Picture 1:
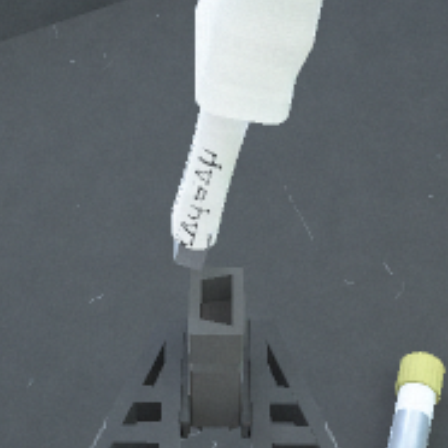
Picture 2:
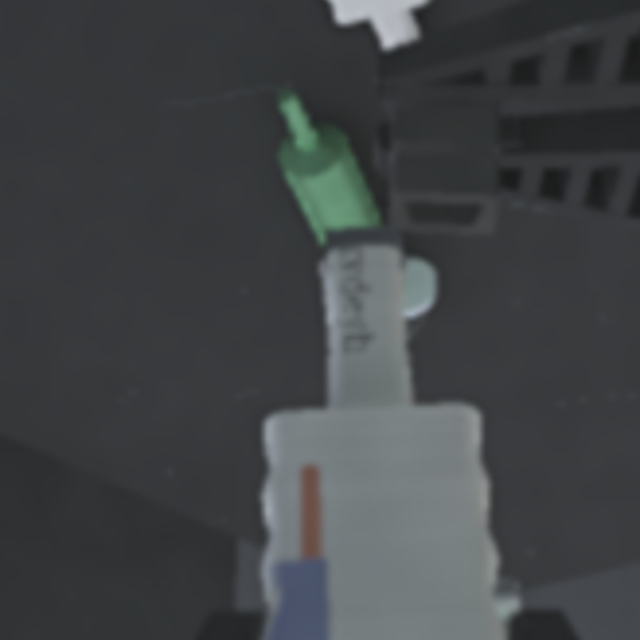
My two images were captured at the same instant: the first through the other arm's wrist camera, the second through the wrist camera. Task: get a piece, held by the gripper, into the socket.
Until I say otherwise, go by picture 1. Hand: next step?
Tilt the piece's tail end 12 deg to the left and 5 deg further from the camera, pivoting on its tip. Move the piece 4 mm to the right and 10 mm nearer to the camera. Then push it straight in.
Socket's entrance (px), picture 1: (216, 299)
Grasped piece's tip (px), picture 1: (187, 246)
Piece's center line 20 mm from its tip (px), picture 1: (215, 147)
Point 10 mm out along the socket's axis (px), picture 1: (217, 247)
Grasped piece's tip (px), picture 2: (362, 238)
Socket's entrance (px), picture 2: (442, 213)
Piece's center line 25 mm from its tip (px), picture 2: (370, 380)
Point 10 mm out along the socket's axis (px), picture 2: (441, 278)
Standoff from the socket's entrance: 1 mm
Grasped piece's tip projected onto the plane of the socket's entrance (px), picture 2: (362, 231)
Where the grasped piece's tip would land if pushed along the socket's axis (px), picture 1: (187, 251)
